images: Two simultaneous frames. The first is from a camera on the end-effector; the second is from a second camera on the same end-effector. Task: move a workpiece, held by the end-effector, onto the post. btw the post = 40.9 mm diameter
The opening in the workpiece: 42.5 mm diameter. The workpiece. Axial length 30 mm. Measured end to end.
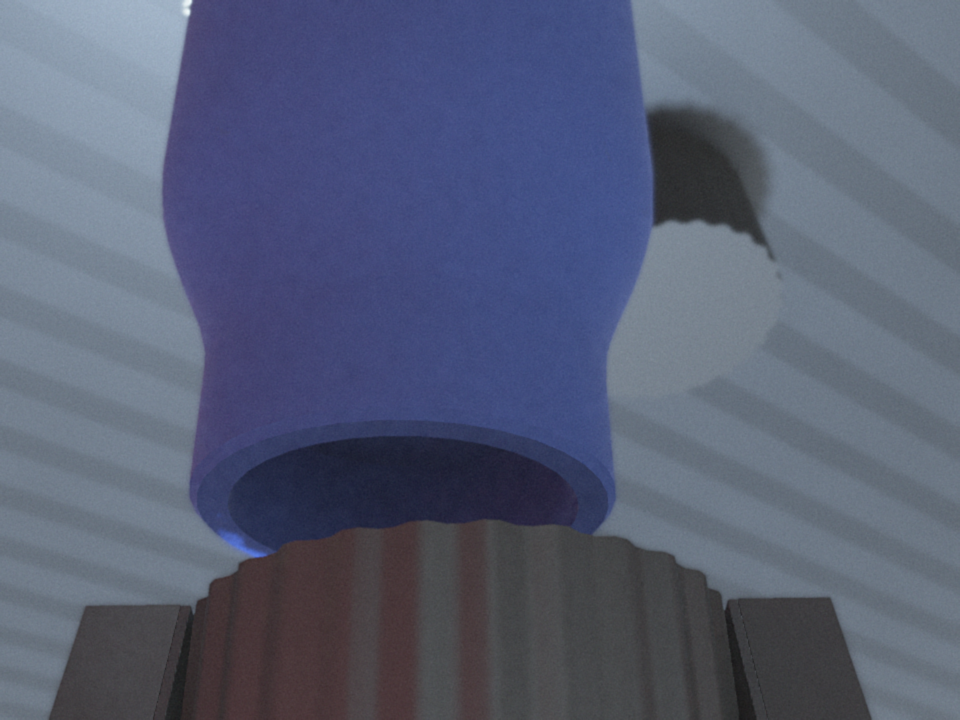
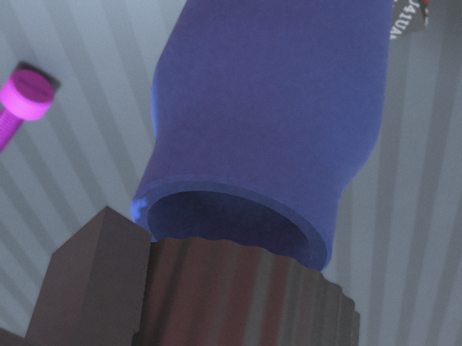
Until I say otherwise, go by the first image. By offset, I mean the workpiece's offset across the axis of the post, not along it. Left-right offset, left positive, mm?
-5.3 mm
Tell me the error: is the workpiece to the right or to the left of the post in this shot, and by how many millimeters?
To the right, 5.3 millimeters
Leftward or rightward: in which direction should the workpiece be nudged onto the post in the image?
Leftward
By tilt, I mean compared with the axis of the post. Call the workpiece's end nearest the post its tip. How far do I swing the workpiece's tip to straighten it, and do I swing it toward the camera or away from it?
2°, toward the camera
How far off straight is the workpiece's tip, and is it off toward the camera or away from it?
2°, away from the camera
